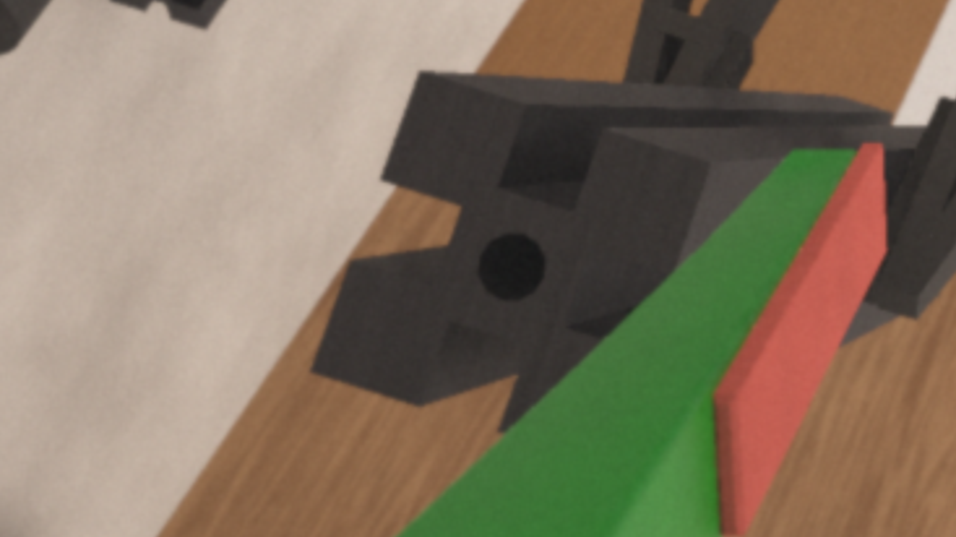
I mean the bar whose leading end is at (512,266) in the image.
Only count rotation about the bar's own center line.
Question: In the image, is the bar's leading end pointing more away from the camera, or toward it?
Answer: Toward
